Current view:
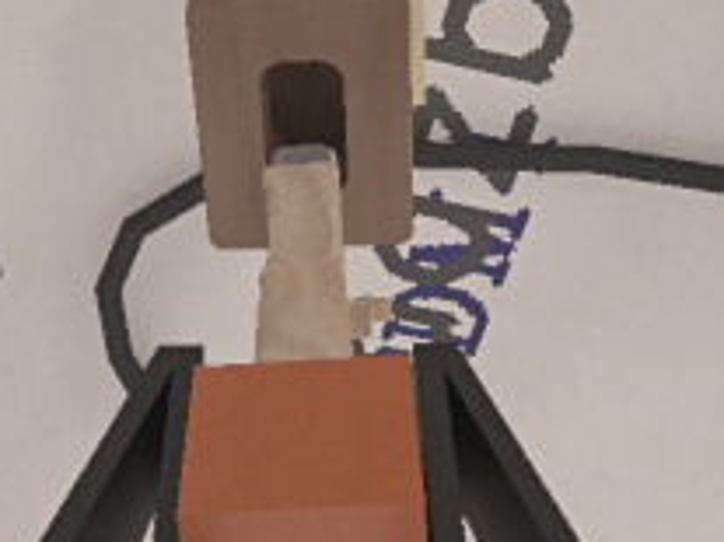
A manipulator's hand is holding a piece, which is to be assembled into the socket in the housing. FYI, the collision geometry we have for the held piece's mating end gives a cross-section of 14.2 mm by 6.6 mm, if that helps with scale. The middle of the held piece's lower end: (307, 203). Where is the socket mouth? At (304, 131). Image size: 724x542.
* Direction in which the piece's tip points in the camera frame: [-0.01, -0.56, 0.83]
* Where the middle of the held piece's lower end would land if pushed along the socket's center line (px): (308, 189)
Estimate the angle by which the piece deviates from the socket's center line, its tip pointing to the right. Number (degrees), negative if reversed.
-1
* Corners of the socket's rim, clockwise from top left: (257, 62), (343, 59), (349, 195), (268, 198)
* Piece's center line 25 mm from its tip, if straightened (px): (303, 354)
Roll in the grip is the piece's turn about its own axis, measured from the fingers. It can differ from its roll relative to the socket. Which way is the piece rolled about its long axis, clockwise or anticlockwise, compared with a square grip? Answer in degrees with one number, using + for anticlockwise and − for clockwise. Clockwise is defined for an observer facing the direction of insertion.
+4
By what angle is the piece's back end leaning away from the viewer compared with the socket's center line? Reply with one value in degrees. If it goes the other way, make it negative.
-5
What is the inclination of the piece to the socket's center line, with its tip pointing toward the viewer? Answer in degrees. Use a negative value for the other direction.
-5
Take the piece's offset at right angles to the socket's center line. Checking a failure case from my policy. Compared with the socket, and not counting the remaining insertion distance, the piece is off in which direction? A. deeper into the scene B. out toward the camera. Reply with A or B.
A
